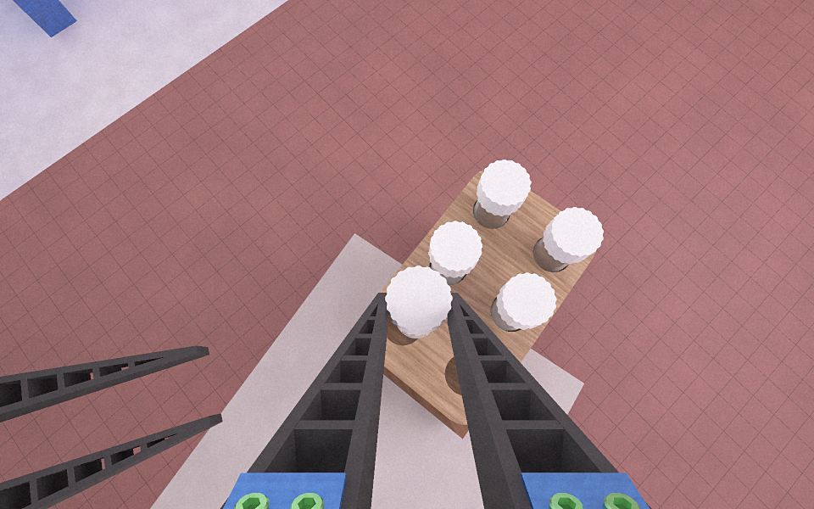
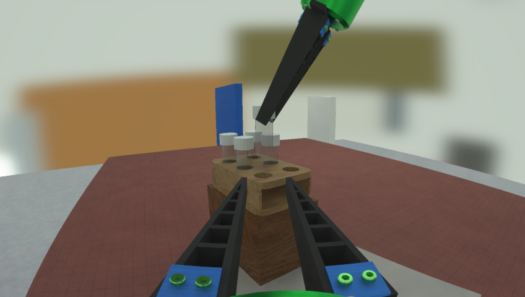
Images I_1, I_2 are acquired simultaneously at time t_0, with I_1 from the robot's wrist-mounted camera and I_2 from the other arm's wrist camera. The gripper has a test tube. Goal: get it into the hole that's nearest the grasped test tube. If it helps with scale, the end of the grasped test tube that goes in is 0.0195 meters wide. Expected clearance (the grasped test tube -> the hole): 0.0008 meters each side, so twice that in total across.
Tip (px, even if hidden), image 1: (415, 322)
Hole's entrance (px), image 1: (402, 325)
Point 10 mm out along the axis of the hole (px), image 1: (402, 322)
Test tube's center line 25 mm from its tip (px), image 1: (416, 315)
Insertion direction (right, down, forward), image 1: [0.00, 0.27, 0.96]
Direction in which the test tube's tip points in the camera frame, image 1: [0.00, 0.27, 0.96]
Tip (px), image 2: (264, 166)
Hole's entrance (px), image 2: (263, 175)
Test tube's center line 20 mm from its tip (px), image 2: (264, 149)
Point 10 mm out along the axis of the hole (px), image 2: (263, 166)
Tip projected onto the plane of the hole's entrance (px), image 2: (264, 173)
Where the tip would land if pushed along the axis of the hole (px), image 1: (415, 324)
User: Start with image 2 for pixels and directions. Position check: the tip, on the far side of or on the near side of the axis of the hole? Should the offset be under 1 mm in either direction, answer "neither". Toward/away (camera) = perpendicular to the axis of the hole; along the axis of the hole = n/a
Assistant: Far side
